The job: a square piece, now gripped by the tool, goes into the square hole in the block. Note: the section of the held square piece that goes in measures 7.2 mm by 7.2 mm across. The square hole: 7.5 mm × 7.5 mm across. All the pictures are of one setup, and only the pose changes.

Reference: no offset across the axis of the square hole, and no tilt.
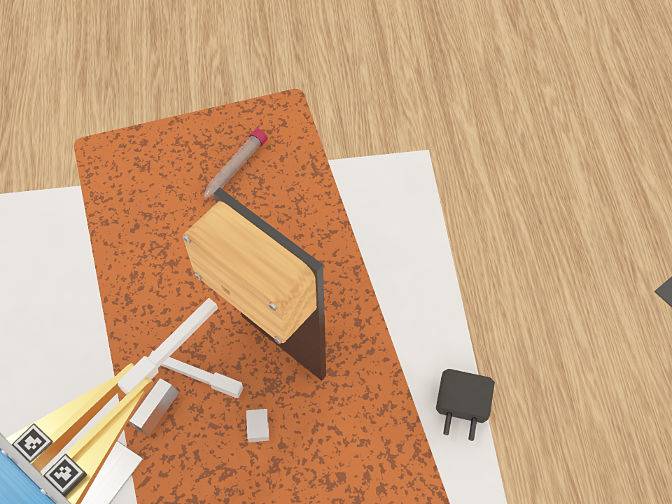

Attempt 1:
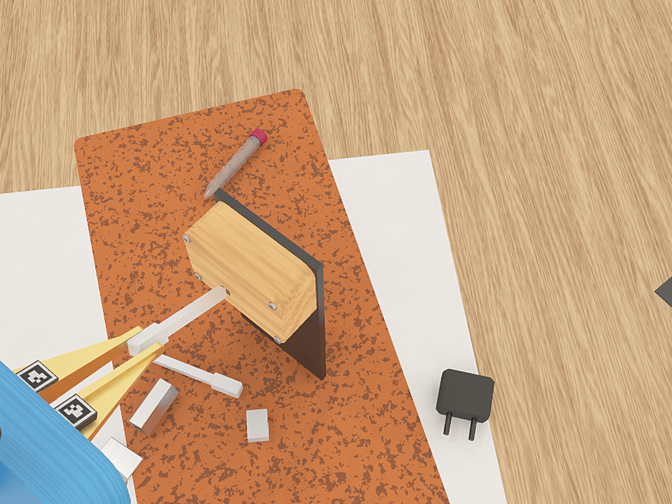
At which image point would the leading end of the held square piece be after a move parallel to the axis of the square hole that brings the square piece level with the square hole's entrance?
[224, 289]

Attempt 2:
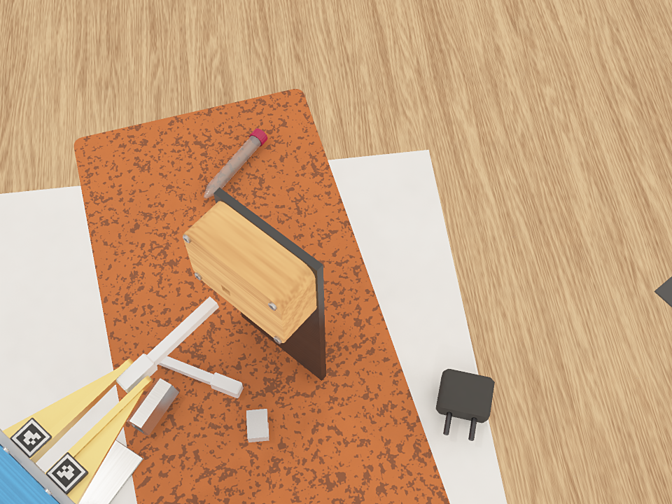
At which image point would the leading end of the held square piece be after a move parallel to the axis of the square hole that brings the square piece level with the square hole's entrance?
[225, 290]
